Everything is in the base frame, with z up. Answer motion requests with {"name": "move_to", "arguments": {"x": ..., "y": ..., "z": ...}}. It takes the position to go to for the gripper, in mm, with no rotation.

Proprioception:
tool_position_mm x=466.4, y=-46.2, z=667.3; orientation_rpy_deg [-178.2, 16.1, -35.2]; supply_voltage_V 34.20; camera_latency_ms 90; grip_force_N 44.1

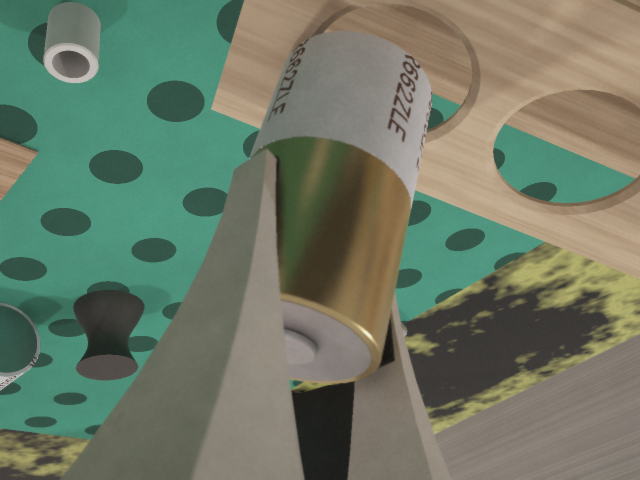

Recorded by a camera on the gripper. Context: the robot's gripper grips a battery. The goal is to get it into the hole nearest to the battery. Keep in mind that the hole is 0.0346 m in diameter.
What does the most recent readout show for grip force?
44.1 N
